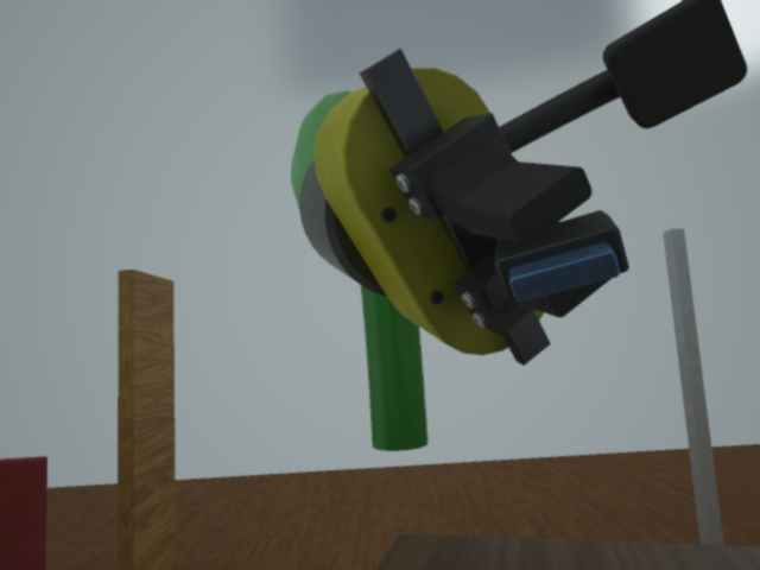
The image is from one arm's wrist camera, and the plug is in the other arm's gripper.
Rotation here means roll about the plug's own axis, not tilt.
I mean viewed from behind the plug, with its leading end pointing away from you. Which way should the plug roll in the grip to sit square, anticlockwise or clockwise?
clockwise
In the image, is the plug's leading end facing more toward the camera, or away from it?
toward
